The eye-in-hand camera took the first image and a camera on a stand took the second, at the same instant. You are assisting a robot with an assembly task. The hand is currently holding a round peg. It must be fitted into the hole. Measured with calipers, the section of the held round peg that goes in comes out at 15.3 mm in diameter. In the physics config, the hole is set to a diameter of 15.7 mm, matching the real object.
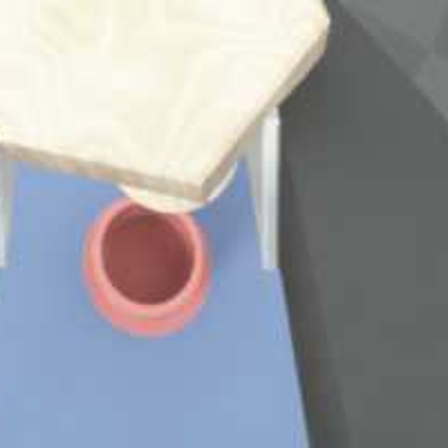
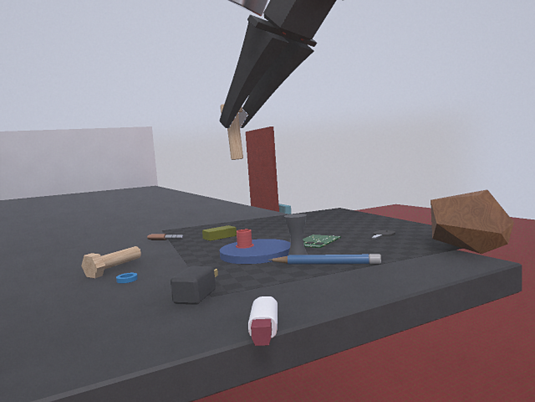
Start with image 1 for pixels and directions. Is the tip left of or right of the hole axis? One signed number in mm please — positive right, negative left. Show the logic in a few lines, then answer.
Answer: Tip at (171, 139), hole at (147, 252)
Gap along the axis ≈ 88.6 mm
Pushed straight in, it lands at (160, 230)
Its miss has a component of 13.5 px right
Scale that way ≈ 6.02 px/mm
Offset = 13.5 / 6.02 = 2.2 mm
Answer: +2.2

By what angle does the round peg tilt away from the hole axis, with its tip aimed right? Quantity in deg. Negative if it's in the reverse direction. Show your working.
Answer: Tip at (171, 139)
50 mm back along its center line: (143, 35)
If it were straight, that would be at (183, 34)
The difference has a component of 40.2 px left
At about 12.25 px/mm, that's 40.2 / 12.25 = 3.3 mm
Its top leans asin(3.3 / 50) = 4° that way, so its tip points right
Answer: +4

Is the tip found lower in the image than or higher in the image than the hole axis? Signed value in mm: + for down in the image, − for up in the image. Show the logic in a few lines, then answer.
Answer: Tip at (171, 139), hole at (147, 252)
Gap along the axis ≈ 88.6 mm
Pushed straight in, it lands at (160, 230)
Its miss has a component of 21.9 px up in the image
Scale that way ≈ 6.6 px/mm
Offset = 21.9 / 6.6 = 3.3 mm
Answer: -3.3
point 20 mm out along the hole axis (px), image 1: (148, 239)
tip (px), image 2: (237, 159)
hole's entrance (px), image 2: (243, 230)
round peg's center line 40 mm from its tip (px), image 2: (233, 126)
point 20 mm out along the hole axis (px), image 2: (242, 214)
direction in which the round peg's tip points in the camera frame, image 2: [0.11, 0.98, 0.17]
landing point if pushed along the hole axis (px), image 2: (242, 230)

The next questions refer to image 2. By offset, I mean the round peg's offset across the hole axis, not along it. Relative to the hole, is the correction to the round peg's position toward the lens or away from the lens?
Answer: Toward the lens

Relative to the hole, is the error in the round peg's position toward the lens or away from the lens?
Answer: Away from the lens
